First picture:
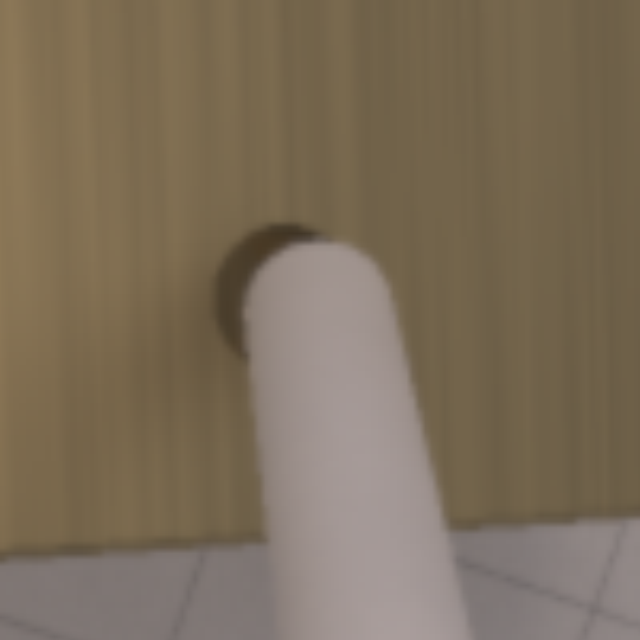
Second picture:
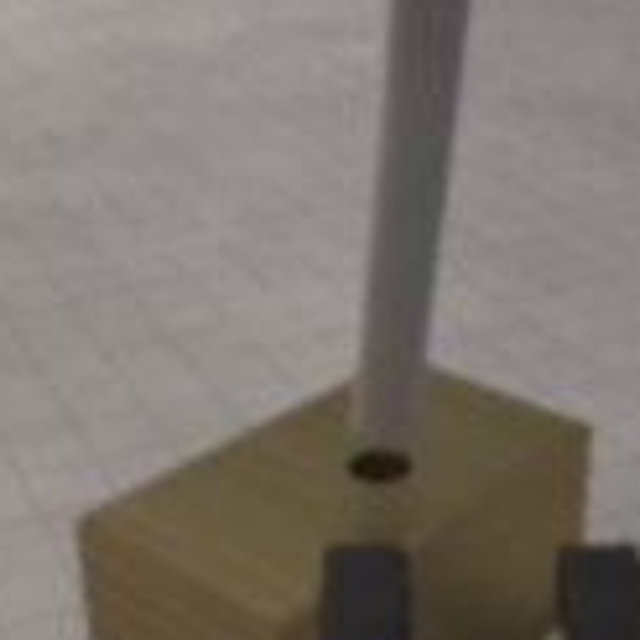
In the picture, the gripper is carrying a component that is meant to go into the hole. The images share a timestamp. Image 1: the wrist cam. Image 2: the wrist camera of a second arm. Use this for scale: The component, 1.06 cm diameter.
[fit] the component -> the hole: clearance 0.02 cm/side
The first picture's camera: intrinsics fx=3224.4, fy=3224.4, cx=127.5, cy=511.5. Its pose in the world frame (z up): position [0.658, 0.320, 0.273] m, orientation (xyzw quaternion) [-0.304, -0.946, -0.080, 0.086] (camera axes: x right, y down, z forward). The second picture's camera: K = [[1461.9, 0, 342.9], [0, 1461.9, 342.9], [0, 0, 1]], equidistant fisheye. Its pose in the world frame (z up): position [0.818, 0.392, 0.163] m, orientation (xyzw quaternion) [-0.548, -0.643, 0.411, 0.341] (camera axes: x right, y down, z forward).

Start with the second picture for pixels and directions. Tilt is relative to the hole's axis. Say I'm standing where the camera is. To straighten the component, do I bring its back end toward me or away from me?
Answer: Away
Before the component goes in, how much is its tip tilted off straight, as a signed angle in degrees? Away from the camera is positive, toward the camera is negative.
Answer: +20°
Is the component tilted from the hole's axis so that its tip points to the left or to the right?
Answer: left
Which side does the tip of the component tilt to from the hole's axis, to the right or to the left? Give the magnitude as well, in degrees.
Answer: 4° left
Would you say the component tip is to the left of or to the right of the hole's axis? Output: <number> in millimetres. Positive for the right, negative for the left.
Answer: 1
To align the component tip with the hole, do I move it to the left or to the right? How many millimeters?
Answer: 1 mm left
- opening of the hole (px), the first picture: [284, 298]
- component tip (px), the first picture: [318, 312]
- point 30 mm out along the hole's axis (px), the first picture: [403, 314]
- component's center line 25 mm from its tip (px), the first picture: [339, 437]
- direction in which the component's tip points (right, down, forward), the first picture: [0.00, -0.38, 0.92]
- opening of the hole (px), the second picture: [380, 466]
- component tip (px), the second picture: [384, 422]
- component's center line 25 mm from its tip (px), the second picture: [396, 312]
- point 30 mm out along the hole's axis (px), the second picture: [380, 299]
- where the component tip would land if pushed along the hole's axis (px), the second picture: [384, 467]
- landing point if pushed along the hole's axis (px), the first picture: [288, 307]
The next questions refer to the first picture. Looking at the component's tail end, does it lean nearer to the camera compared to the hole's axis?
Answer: yes
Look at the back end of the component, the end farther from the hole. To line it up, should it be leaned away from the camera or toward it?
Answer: Away
